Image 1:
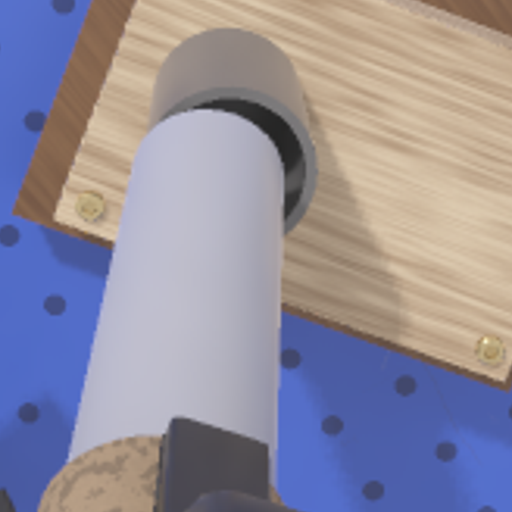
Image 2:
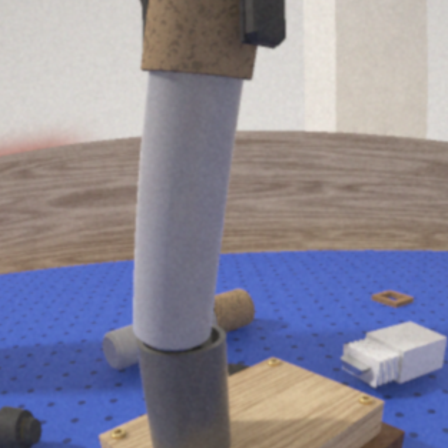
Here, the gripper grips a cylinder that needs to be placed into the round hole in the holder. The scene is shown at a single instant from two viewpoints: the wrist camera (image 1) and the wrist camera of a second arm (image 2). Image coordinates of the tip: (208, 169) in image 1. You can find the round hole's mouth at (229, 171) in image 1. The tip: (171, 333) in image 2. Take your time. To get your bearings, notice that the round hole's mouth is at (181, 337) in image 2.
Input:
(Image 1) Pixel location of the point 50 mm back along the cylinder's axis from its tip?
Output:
(182, 381)
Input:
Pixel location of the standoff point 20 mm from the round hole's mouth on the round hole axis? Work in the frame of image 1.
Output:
(231, 218)
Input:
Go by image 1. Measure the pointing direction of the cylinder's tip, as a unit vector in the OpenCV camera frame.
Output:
[0.05, -0.40, 0.92]
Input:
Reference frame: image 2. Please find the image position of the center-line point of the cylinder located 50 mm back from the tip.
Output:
(185, 167)
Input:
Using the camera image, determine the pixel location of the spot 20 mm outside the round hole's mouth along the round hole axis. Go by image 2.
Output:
(176, 274)
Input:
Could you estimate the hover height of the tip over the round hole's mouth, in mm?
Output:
2 mm
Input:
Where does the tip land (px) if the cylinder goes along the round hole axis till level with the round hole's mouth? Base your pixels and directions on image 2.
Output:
(172, 340)
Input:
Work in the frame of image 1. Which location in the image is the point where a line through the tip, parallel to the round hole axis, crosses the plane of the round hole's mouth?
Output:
(208, 165)
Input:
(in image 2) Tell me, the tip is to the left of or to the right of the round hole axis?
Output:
left
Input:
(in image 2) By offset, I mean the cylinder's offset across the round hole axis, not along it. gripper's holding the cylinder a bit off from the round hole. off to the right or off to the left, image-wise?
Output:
to the left
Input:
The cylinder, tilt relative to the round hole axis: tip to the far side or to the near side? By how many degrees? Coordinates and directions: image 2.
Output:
far side, 10 deg
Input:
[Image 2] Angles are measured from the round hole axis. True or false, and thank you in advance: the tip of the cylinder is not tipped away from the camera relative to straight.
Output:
False
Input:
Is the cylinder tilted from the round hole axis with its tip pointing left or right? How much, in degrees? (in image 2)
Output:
left, 8 deg
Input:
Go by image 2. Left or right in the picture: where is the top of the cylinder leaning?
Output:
Right
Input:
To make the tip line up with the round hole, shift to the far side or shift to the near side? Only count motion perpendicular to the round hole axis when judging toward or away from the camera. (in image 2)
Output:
far side
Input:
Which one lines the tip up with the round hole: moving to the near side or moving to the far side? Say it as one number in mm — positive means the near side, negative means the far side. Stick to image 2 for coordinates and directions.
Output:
-2
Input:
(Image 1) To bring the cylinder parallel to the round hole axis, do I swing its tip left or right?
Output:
left
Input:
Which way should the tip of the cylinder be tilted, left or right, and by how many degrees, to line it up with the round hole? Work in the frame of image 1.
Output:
Left, 4 degrees
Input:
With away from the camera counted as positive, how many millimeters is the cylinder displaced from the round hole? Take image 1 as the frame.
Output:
-1 mm
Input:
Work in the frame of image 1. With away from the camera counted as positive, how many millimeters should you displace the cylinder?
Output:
1 mm
